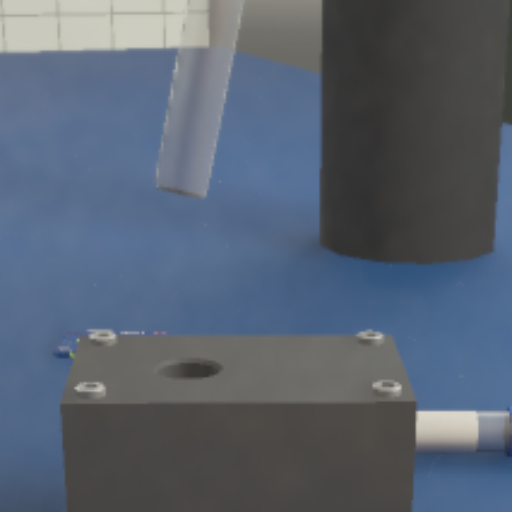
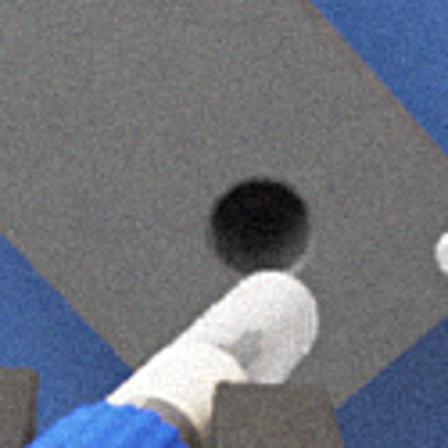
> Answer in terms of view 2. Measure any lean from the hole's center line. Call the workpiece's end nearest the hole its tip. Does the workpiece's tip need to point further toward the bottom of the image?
No

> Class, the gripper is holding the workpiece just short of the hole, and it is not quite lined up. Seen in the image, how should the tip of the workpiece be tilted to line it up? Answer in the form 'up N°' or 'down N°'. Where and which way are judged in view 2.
up 5°

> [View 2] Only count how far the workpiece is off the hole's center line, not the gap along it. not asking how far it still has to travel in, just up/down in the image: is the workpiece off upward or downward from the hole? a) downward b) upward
a

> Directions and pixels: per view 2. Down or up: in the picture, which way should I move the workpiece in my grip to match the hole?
up

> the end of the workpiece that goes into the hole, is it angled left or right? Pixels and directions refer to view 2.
right

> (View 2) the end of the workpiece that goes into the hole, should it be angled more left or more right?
left
